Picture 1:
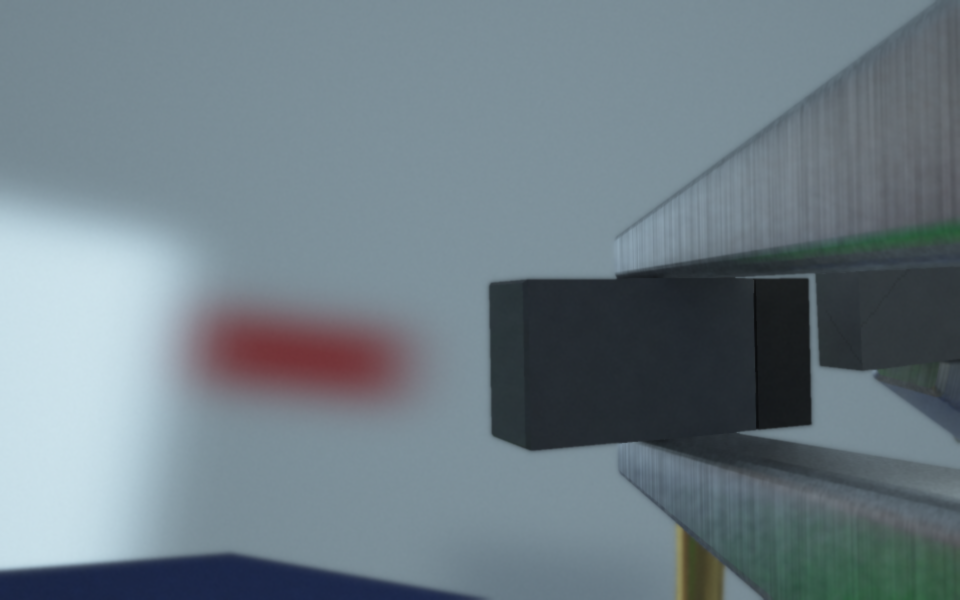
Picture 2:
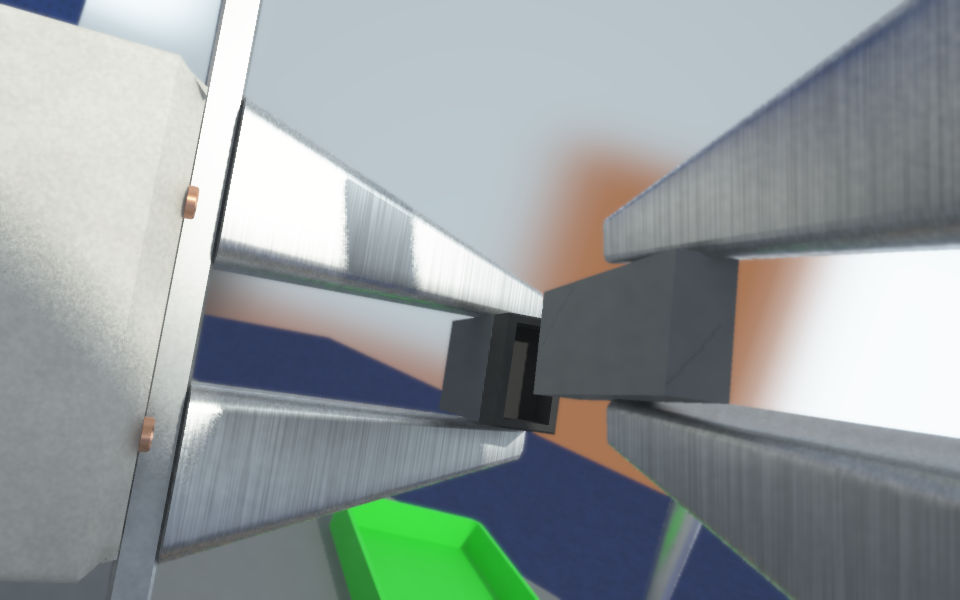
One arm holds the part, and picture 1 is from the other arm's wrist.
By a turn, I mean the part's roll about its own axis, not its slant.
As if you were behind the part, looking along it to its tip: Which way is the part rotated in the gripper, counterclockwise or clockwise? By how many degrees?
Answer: clockwise, 10°
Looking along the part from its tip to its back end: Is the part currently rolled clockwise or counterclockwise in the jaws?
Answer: counterclockwise
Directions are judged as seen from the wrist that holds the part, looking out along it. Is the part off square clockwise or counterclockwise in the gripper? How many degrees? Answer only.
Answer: clockwise, 10°
